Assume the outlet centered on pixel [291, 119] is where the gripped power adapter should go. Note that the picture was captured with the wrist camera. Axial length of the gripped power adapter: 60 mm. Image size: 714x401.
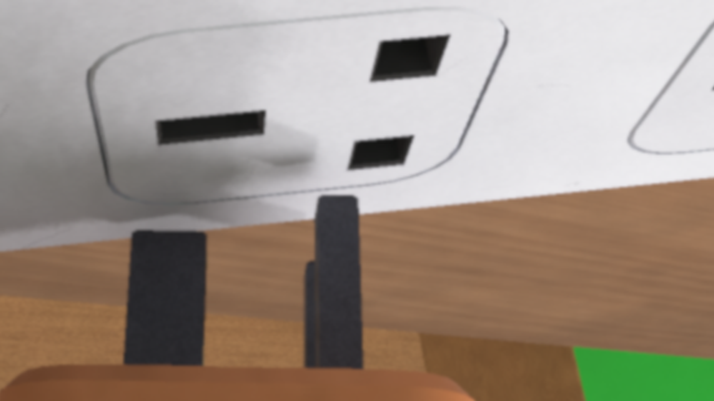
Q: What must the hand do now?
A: Tilt the gripped power adapter's rear end 7° to the right, pivoting on its leading end. Shift the gripped power adapter 6.5 mm to the right and 23.5 mm nearer to the camera. Then push it straight in.
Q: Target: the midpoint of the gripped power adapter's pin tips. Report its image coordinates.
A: [240, 236]
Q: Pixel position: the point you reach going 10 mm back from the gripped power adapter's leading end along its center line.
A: [238, 330]
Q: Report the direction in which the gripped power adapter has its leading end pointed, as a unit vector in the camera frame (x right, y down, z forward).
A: [0.01, -0.86, 0.50]
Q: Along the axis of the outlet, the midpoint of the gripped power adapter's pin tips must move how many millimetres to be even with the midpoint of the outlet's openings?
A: 2.9 mm
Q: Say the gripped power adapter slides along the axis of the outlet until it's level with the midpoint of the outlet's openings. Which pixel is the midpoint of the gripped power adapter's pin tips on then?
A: [237, 209]
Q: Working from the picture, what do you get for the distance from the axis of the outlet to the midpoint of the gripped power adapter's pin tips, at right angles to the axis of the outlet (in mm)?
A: 24.4
